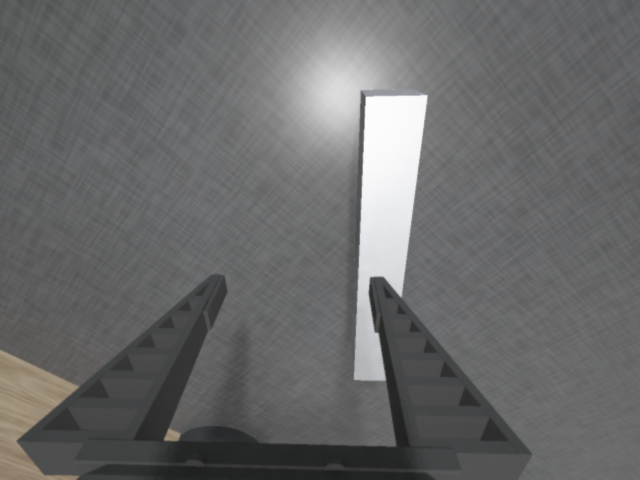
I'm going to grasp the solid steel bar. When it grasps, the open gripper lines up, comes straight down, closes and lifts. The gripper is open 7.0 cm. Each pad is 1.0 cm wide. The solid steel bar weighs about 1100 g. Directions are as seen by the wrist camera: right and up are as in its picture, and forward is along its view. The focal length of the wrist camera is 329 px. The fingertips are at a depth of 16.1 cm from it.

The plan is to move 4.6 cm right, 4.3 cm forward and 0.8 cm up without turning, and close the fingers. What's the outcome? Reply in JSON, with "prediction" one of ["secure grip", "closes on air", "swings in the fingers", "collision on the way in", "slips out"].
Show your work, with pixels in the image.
Open fingertips: (319, 261) and (432, 263)
Their height above the table: 1.2 cm
Way in: clear.
The fingers overlap it by 1.7 cm from their tips.
Width at the pads: 2.6 cm
Once gripped, the pads press on it head-on.
Weight: about 1100 g
Center of mass: (378, 259), 0.4 cm horizontally from the middle of where it's gripped
The pads can hold that.
Answer: {"prediction": "secure grip"}

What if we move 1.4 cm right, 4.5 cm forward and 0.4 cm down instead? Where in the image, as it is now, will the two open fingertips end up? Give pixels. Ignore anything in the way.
(268, 279) and (380, 281)

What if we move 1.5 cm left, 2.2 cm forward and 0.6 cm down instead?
(209, 288) and (335, 290)

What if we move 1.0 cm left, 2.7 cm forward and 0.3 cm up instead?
(222, 271) and (343, 272)

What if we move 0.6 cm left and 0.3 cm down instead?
(213, 288) and (356, 290)
